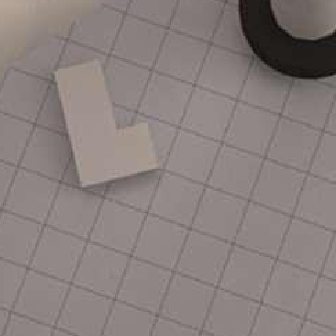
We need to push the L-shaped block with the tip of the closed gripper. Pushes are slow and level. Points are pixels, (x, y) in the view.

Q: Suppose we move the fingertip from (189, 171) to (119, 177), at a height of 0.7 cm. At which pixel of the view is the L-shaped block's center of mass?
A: (101, 129)

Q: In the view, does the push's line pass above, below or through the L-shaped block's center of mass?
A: Below it

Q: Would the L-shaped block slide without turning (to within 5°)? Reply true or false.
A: false
